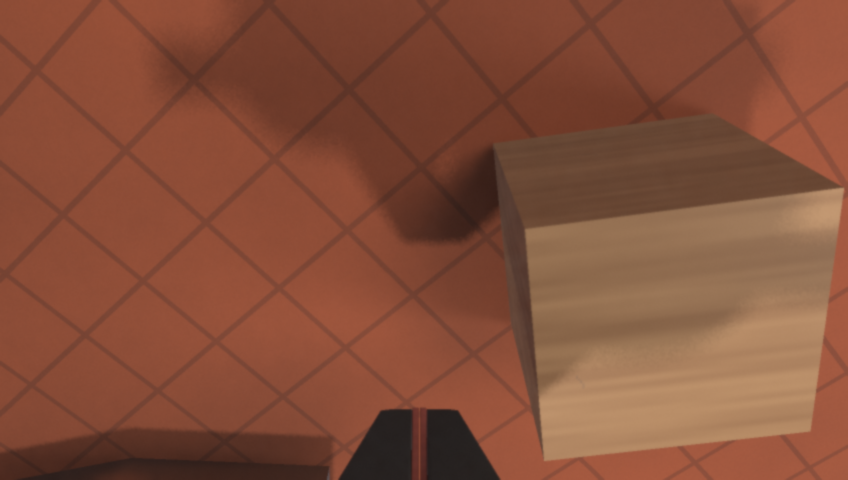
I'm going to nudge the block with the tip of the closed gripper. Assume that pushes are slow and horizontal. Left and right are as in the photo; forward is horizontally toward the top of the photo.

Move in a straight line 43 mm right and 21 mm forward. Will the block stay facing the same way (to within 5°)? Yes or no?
Yes

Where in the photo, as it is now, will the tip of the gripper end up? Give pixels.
[651, 325]

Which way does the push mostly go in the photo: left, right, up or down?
right
